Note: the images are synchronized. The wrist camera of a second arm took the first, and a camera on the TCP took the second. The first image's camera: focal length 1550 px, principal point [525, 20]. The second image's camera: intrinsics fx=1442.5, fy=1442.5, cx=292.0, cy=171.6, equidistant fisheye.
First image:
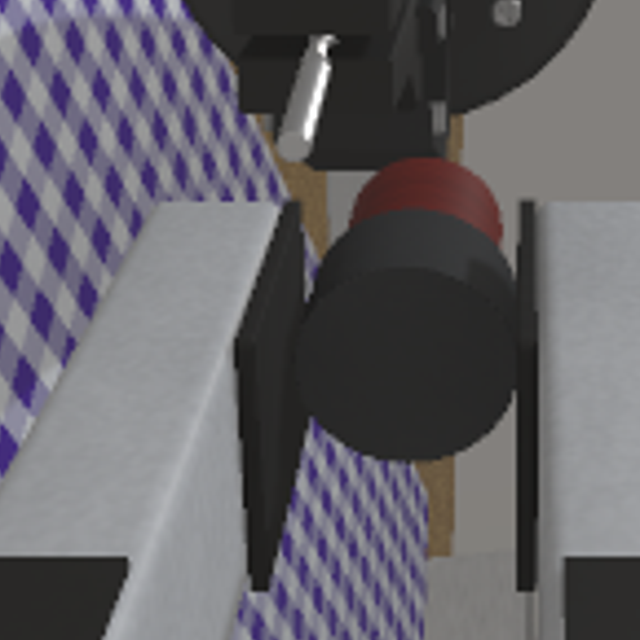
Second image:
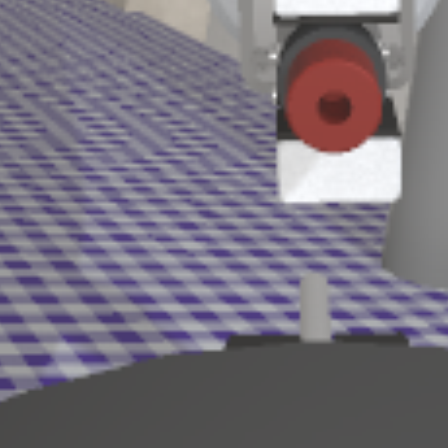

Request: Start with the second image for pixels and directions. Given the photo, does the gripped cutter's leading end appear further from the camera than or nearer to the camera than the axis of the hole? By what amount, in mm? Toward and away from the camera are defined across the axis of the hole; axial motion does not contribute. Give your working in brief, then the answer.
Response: The second image: leading end at [313, 284], hole at [334, 107]
The first image: leading end at [292, 148], hole at [426, 224]
Let g be the gap along the axis, d the offset away from the second image's camera, and s the offset to the right in the second image
s ≈ -3.9 mm
In the second image it looks 21.2 mm out along the axis: 0.25 g + 0.97 d + 0.04 s = 21.2
In the first image it looks 6.0 mm out along the axis: 0.43 g - 0.1 d + 0.9 s = 6.0
Solving: g = 25.7 mm, d = 15.4 mm
Answer: Further, 15.4 mm
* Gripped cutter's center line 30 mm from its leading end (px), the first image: [319, 53]
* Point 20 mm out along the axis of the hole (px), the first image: [438, 138]
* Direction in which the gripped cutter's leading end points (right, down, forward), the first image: [0.04, 0.31, -0.95]
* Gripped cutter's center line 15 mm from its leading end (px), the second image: [315, 338]
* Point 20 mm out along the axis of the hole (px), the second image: [338, 149]
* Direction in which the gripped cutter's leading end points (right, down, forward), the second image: [0.00, -0.33, 0.94]
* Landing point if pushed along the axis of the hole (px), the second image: [311, 216]
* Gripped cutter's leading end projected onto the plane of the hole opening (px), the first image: [250, 259]
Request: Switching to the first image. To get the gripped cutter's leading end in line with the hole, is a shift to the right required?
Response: Yes
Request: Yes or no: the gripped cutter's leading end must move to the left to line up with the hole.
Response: No
